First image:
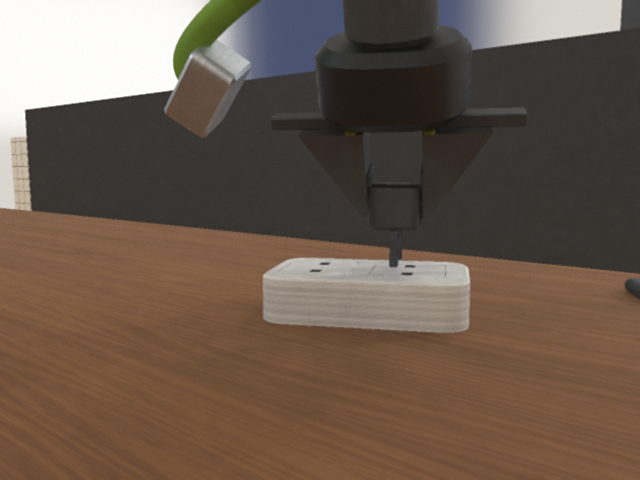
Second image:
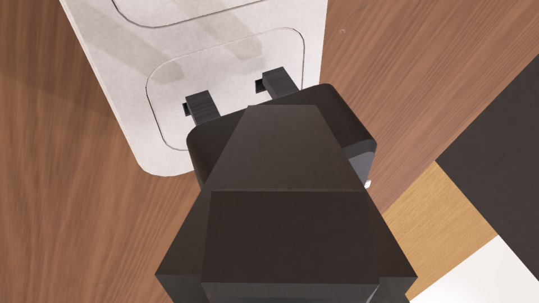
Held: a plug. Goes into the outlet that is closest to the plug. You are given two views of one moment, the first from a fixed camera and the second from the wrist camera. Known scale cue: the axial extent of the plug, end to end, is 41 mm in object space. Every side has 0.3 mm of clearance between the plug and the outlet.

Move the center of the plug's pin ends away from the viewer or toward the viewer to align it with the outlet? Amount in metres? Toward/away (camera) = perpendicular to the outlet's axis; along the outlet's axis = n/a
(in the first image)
0.0006 m toward
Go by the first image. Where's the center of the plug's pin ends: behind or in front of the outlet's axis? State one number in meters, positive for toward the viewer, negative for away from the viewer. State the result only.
-0.0006
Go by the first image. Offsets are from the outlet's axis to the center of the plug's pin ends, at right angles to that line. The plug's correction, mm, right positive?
6.5 mm
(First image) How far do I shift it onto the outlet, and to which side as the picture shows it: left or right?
6.5 mm to the right
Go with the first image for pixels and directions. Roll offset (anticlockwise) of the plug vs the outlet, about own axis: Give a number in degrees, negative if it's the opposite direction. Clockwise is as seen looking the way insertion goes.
0
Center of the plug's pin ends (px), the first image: (395, 263)
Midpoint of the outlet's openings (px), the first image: (408, 269)
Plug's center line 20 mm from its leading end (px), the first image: (396, 224)
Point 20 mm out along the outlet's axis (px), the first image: (409, 230)
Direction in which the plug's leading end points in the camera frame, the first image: [0.00, 0.99, 0.13]
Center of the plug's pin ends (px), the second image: (235, 85)
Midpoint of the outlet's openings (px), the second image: (232, 94)
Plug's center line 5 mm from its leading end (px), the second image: (242, 97)
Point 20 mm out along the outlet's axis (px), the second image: (259, 143)
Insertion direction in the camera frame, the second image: [-0.40, -0.72, 0.56]
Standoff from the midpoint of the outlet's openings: 0.0034 m
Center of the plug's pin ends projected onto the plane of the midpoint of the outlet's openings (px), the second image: (231, 77)
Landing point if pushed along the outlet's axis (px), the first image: (395, 269)
